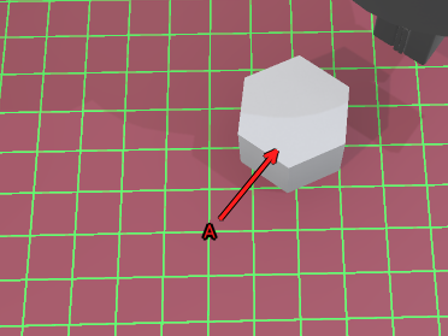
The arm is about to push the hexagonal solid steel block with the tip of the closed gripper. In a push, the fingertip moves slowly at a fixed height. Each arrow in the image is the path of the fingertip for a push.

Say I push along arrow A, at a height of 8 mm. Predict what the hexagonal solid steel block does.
It slides along with almost no turn.
